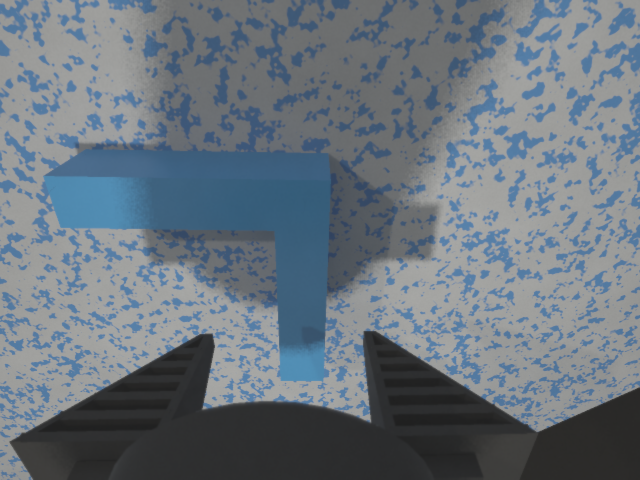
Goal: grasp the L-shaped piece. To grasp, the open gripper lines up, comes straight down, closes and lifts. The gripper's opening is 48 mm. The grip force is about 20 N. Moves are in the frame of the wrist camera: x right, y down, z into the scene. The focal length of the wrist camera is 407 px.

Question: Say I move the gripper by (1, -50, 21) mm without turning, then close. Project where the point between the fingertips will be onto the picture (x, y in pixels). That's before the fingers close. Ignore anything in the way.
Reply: (296, 190)

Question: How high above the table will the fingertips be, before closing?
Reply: 17 mm

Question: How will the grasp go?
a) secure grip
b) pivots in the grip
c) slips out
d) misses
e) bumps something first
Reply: e

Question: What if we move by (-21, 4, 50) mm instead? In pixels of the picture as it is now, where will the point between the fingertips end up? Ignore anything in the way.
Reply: (249, 320)

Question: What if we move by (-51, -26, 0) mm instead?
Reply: (130, 257)
